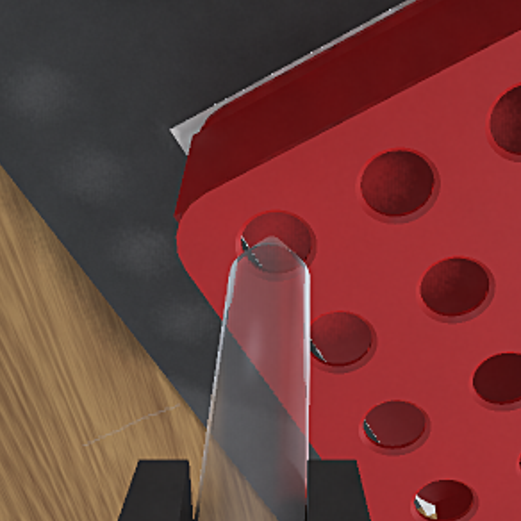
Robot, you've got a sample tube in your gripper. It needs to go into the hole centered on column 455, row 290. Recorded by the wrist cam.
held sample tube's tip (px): (272, 244)
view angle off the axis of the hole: 33 deg
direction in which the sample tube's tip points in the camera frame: [0.03, -0.53, 0.84]
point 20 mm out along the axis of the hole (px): (470, 349)
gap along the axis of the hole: 19.9 mm
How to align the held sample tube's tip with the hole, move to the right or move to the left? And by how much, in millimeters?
right, 31.8 mm
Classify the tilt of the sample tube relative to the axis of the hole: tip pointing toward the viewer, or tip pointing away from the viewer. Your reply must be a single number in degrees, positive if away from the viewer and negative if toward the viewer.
0
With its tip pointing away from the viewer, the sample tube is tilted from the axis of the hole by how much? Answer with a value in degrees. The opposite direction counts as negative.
0
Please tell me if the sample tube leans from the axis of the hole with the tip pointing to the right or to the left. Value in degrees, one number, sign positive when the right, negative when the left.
1
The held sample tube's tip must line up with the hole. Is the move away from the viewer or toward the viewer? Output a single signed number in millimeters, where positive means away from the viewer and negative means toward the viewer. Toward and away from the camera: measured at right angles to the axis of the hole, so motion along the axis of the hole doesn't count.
26.4
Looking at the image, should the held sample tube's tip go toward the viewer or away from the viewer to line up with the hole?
away
